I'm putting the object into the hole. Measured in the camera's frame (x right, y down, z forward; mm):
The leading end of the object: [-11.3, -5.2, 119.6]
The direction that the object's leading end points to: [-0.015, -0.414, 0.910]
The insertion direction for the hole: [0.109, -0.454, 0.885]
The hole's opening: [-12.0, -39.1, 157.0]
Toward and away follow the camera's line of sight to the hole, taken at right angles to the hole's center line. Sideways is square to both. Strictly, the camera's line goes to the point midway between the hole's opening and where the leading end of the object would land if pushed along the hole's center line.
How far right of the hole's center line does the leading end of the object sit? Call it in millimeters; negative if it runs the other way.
11.9

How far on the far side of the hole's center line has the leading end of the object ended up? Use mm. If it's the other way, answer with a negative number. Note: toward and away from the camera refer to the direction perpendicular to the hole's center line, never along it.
8.2

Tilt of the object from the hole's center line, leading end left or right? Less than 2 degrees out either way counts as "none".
Left

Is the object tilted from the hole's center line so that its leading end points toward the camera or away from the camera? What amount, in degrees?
Away, 6 degrees
